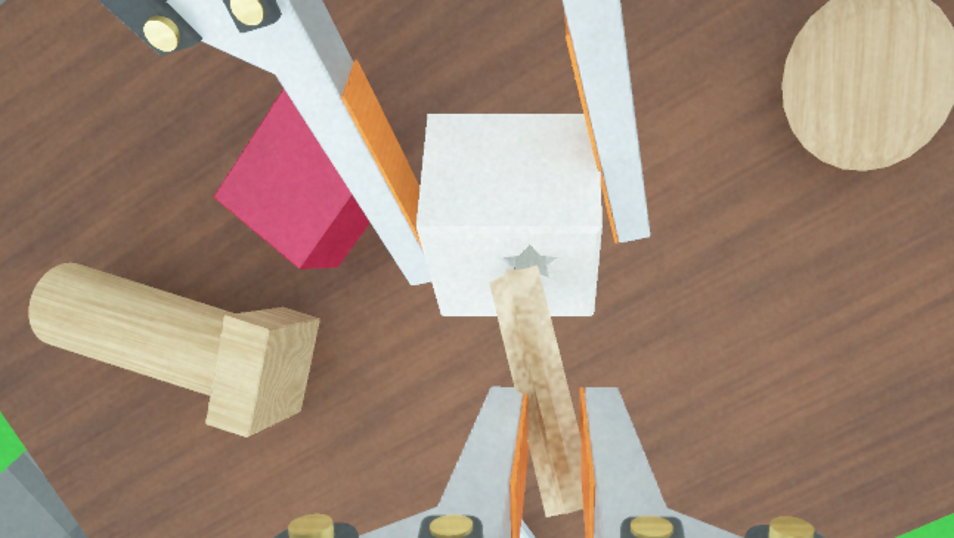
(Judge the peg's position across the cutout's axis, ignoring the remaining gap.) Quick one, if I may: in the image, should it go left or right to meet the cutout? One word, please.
right
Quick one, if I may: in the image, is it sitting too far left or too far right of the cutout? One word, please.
left
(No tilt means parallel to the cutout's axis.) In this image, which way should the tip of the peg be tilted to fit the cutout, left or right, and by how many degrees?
Right, 15 degrees
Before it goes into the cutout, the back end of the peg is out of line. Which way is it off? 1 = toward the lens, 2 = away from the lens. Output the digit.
2
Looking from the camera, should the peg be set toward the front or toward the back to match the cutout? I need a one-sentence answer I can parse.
It should be set toward the front.
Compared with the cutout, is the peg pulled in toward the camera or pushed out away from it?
Pushed out
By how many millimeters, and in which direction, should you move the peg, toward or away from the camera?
0.9 mm toward the camera
